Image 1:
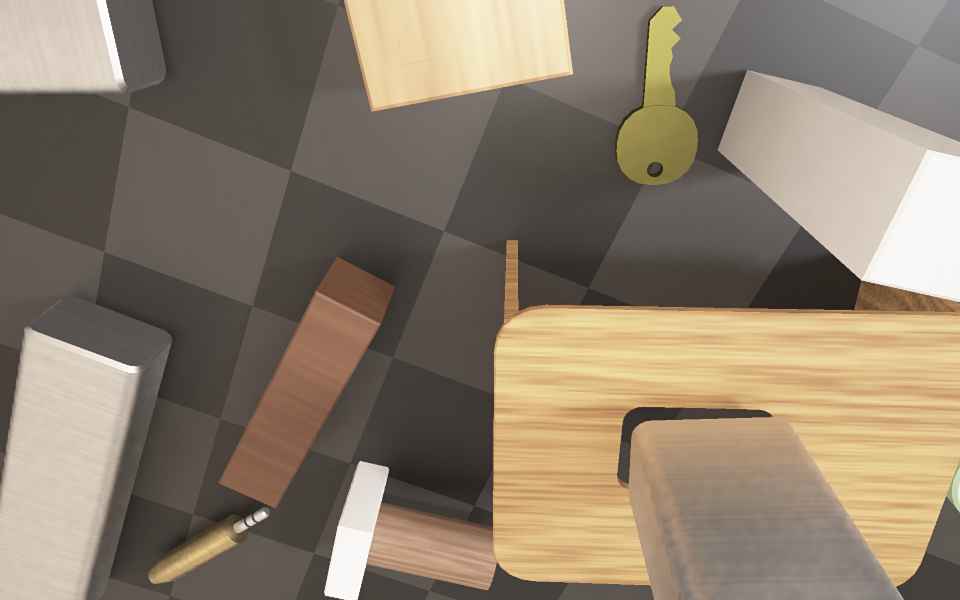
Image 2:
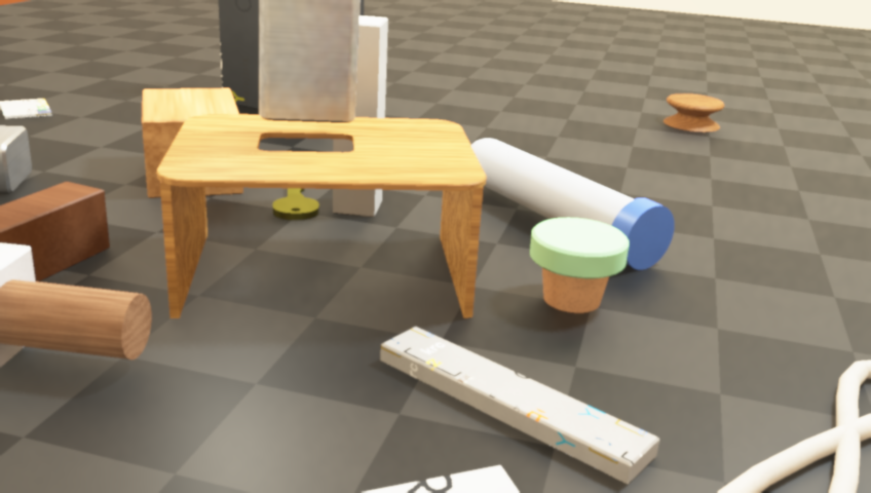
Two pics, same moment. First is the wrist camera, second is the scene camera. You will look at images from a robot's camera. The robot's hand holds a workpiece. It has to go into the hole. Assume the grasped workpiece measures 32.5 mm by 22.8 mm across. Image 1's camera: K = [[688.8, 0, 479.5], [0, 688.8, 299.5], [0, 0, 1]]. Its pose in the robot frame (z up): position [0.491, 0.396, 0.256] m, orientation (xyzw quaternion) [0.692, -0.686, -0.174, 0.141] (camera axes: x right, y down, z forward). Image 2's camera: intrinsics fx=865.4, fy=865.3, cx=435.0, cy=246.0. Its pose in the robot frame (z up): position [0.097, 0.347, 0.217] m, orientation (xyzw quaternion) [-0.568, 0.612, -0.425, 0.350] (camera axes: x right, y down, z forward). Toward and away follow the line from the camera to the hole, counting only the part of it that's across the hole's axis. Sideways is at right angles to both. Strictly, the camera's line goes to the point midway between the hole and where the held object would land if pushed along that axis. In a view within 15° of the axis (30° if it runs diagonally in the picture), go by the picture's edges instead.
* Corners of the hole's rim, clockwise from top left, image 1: (624, 406), (778, 410), (759, 494), (615, 489)
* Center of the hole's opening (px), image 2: (306, 142)
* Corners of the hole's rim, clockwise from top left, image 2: (260, 131), (353, 133), (354, 153), (255, 151)
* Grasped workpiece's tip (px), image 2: (307, 114)
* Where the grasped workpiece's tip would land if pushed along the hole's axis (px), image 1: (696, 434)
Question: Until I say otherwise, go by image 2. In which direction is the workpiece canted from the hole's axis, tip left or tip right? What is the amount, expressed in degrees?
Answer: 1° left
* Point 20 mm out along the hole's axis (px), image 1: (717, 514)
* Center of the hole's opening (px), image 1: (693, 451)
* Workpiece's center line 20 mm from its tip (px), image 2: (308, 57)
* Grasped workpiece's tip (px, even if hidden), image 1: (706, 460)
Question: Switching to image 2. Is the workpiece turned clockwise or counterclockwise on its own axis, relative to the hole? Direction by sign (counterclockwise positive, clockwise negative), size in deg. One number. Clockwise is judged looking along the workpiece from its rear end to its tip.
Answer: +3
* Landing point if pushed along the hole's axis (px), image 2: (307, 138)
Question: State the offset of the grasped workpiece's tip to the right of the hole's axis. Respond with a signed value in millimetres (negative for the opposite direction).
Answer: 0
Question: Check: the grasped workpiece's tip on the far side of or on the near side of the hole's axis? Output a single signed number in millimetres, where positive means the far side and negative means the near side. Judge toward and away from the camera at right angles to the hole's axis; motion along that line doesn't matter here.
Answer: +5
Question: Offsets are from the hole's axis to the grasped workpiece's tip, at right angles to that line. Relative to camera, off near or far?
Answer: Far
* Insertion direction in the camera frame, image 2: [-0.06, 0.92, 0.39]
